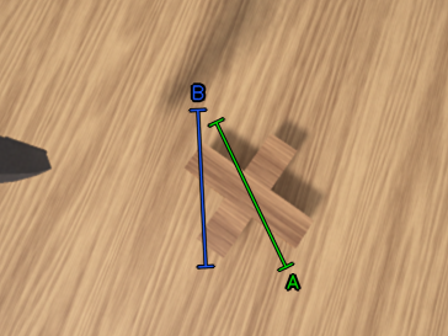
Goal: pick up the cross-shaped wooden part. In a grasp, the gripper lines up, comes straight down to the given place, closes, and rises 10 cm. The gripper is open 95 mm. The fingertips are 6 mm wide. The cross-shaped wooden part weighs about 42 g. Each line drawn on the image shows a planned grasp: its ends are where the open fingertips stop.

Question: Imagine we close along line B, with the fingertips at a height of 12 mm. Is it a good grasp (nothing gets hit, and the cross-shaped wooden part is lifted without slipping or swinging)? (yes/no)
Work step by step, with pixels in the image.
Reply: Open fingertips: (197, 110) and (205, 266)
Way in: clear.
The fingers overlap it by 18 mm from their tips.
They meet a corner or a slope.
That's too steep for friction to hold.
Answer: no
